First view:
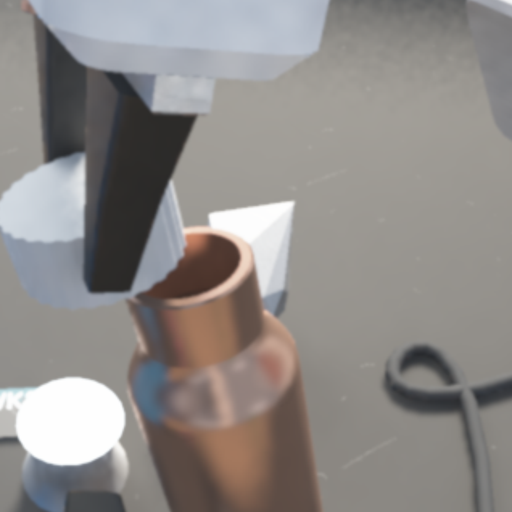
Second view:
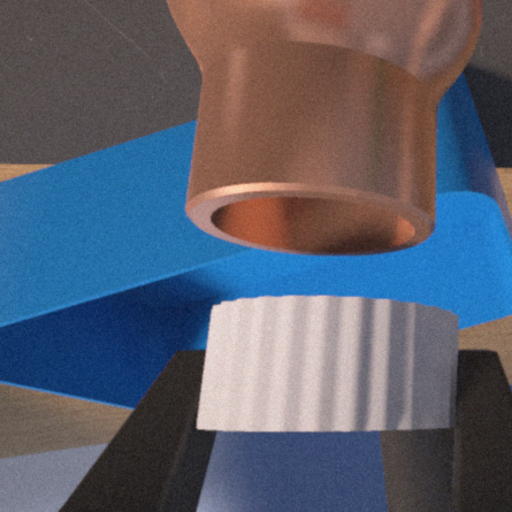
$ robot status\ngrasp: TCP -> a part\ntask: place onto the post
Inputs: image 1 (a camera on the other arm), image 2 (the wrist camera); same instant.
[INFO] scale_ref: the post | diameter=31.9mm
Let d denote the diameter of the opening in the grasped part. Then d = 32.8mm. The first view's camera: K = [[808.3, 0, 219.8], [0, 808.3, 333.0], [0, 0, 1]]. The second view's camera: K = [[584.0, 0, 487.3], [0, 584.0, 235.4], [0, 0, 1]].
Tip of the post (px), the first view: (186, 264)
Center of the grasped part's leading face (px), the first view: (103, 256)
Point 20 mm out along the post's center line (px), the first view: (167, 190)
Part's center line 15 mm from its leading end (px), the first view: (84, 198)
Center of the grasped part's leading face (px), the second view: (341, 316)
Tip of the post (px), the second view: (316, 229)
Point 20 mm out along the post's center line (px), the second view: (305, 382)
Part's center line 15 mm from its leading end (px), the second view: (334, 414)
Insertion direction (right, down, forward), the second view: [-0.01, -0.96, 0.27]
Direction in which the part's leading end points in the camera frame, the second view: [0.00, -0.96, 0.28]
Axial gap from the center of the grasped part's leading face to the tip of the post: 9.3 mm
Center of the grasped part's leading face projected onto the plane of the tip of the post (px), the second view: (344, 259)
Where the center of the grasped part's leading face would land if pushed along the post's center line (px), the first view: (113, 289)

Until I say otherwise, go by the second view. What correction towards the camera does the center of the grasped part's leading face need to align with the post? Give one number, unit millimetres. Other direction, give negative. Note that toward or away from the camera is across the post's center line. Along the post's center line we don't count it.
+17.2

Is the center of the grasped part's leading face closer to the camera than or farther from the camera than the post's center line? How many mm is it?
Farther, 17.2 mm

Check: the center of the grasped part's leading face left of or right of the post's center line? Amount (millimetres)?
Right, 4.2 mm

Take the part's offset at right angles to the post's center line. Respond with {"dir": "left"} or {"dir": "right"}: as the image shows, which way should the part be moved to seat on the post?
{"dir": "left"}

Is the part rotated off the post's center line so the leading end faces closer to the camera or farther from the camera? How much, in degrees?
Farther, 0.2°

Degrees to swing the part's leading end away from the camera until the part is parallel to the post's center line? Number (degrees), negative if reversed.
-0.2

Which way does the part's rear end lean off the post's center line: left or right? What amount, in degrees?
Left, 0.7°
